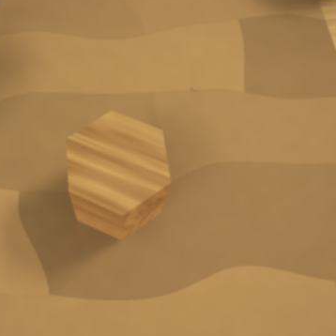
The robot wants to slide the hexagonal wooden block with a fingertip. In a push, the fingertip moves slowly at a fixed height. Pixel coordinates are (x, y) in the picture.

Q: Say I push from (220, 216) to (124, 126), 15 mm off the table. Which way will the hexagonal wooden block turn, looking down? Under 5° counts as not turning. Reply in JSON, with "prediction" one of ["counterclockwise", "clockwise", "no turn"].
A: {"prediction": "counterclockwise"}
